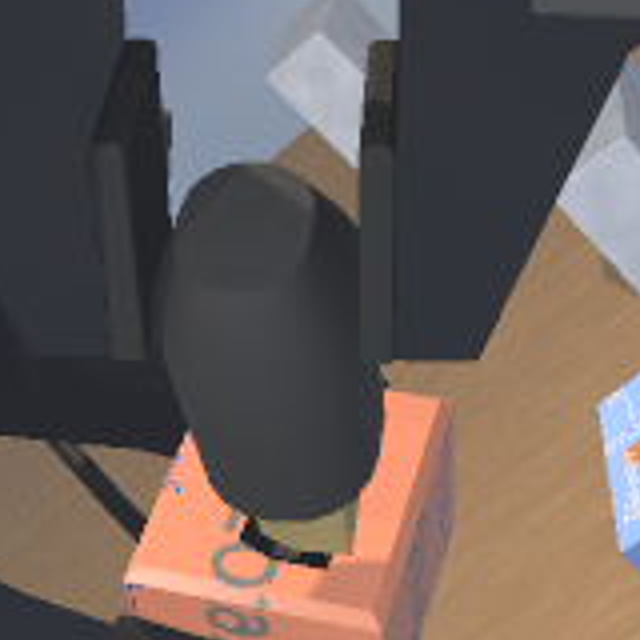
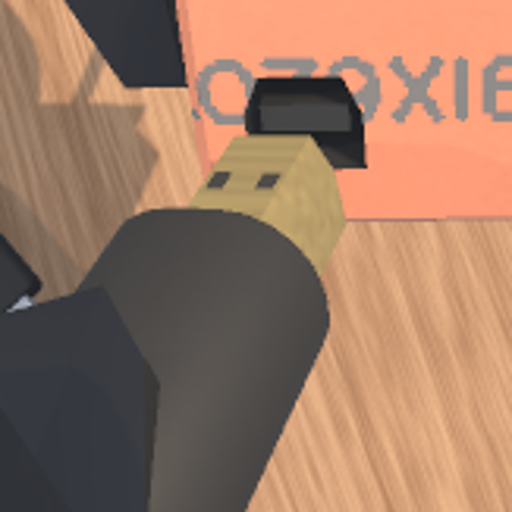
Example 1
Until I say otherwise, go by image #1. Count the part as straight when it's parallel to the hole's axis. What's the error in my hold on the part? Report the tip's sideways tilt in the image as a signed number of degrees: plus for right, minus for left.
4°
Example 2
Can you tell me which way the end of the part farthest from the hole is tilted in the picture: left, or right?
Left
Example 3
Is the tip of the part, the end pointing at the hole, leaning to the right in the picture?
Yes
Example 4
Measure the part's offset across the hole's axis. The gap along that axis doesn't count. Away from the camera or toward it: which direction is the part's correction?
Away from the camera.
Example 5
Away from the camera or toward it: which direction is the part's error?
Toward the camera.
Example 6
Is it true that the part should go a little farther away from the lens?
Yes
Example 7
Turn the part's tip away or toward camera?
toward
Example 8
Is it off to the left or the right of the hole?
right
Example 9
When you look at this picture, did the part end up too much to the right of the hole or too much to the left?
right
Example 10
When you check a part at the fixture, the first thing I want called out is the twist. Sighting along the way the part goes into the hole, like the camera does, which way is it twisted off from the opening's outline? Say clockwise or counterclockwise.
counterclockwise
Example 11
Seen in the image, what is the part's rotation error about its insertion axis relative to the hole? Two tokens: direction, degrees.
anticlockwise 7
